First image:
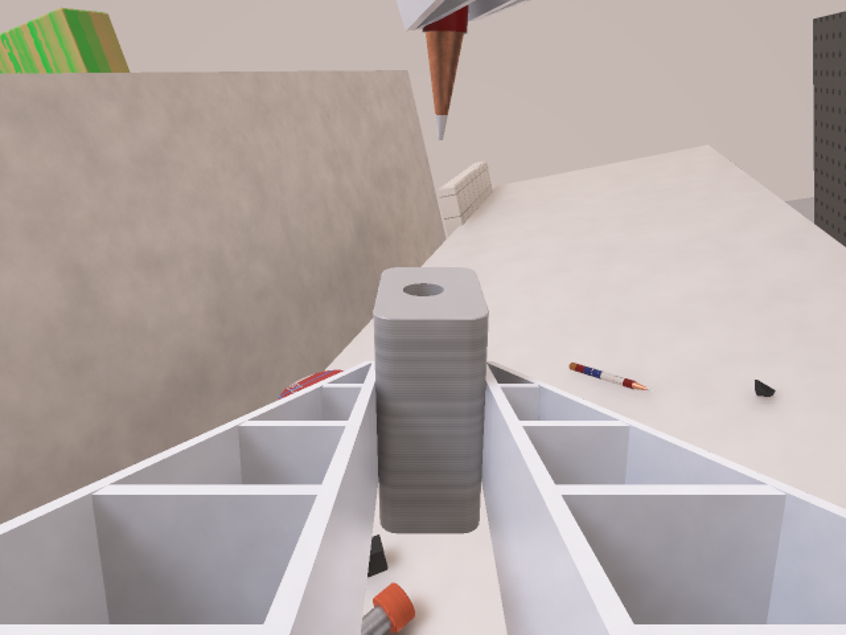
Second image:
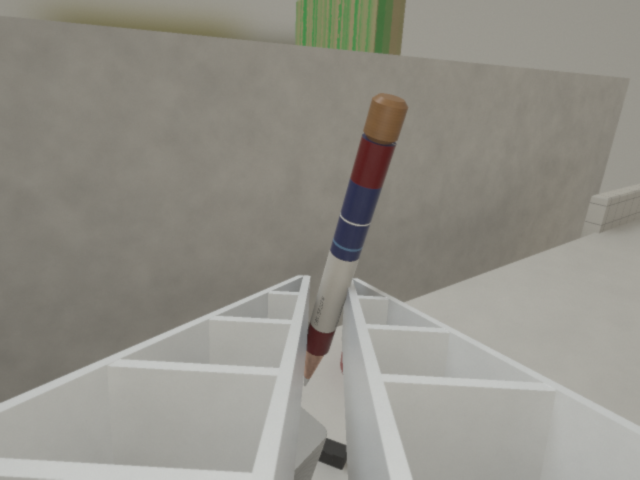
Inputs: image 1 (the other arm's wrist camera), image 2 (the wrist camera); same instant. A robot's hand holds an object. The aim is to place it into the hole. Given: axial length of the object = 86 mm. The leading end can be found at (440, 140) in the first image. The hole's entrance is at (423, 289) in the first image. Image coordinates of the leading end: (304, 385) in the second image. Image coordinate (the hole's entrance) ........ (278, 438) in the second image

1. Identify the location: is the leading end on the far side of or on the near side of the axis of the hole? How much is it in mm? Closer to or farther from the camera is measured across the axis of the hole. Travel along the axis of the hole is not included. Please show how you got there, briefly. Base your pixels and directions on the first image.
The first image: leading end at (440, 140), hole at (423, 289)
The second image: leading end at (304, 385), hole at (278, 438)
Let g be the gap along the axis, d the offset away from the first image's camera, and s the offset to the right in the first image
s ≈ 2.9 mm
In the first image it looks 26.0 mm out along the axis: 0.95 g + 0.31 d = 26.0
In the second image it looks 15.7 mm out along the axis: 0.58 g + 0.7 d - 0.41 s = 15.7
Solving: g = 26.7 mm, d = 2.0 mm
Answer: far side, 2.0 mm

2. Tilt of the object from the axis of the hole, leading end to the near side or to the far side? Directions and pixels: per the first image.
far side
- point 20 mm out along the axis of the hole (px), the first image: (423, 180)
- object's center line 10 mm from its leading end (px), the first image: (442, 78)
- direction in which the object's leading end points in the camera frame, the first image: [-0.03, 0.93, 0.38]
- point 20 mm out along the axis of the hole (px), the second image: (289, 397)
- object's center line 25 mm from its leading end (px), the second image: (323, 324)
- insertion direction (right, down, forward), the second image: [-0.21, 0.86, 0.47]
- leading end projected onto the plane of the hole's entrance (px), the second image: (288, 441)
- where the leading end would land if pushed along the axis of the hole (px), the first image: (438, 286)
